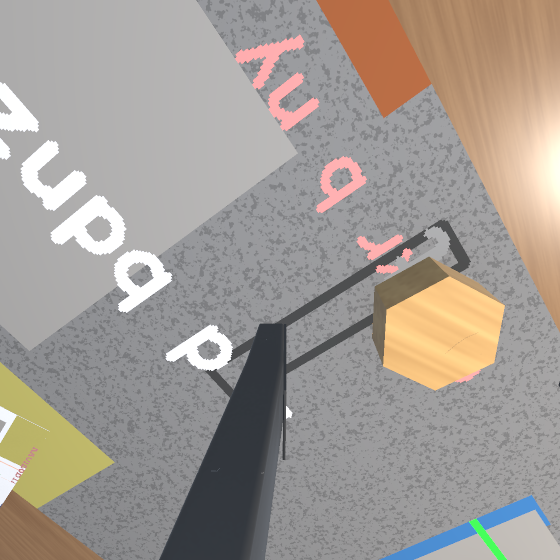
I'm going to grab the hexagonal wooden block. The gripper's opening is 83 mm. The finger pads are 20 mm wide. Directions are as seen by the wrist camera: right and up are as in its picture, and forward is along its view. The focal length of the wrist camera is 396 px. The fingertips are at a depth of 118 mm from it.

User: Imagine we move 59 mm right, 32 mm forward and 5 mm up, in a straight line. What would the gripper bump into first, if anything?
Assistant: The hexagonal wooden block

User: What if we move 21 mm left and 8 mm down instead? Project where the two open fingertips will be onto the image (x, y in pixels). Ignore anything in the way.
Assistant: (216, 381) and (497, 385)
